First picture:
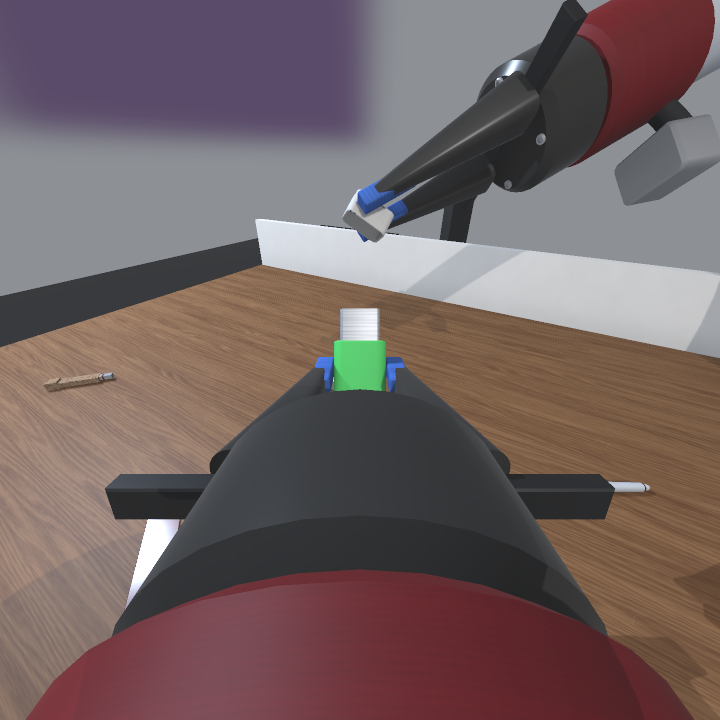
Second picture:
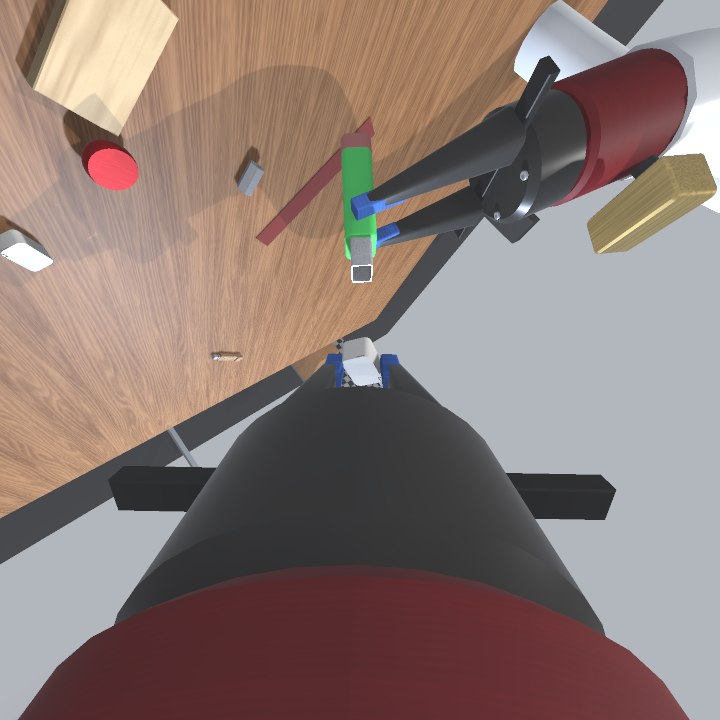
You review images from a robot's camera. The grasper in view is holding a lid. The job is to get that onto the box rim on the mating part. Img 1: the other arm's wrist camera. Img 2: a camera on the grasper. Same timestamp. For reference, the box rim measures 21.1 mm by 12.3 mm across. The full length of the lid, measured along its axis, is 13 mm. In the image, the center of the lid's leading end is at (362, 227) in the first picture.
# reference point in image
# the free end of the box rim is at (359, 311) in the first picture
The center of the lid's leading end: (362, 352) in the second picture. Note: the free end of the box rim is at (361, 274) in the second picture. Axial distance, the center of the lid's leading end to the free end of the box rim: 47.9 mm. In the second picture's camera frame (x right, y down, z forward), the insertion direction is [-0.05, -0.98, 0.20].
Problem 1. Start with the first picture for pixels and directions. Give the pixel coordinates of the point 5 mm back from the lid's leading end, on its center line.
(366, 219)
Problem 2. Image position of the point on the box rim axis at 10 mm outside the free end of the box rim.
(359, 293)
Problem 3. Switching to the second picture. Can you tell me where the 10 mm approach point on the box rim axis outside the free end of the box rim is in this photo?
(362, 289)
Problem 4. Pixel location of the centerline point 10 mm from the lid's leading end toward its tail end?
(362, 367)
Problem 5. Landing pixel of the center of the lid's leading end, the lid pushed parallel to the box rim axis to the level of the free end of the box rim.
(358, 273)
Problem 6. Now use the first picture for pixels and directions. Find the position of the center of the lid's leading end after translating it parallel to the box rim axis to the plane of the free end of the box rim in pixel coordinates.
(362, 311)
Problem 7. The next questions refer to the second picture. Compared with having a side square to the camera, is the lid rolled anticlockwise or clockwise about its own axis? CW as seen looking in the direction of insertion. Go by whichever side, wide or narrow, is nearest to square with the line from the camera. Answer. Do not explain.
anticlockwise
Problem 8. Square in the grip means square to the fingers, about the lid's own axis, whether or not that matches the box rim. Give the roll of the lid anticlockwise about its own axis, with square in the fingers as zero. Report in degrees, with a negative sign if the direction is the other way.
21
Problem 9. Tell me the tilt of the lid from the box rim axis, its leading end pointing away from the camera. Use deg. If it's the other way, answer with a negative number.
27
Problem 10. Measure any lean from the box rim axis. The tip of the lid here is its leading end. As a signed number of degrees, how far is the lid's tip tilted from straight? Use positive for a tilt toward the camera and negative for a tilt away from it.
-27°
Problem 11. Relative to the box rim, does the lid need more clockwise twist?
Yes.
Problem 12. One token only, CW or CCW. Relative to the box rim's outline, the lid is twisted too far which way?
CCW
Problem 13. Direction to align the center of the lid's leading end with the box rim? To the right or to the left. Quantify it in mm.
1.8 mm right
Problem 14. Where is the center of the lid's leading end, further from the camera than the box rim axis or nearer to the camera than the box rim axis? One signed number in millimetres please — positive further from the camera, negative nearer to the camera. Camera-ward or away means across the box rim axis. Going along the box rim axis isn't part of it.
-1.5
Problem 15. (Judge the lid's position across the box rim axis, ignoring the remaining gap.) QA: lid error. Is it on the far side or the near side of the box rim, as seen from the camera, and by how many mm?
Near side, 1.5 mm
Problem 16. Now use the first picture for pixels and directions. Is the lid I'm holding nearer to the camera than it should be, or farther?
It's farther than it should be.
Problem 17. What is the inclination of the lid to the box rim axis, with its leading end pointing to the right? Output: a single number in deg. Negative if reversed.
-26
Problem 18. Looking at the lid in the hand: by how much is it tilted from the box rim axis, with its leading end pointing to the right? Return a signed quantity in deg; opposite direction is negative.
-26
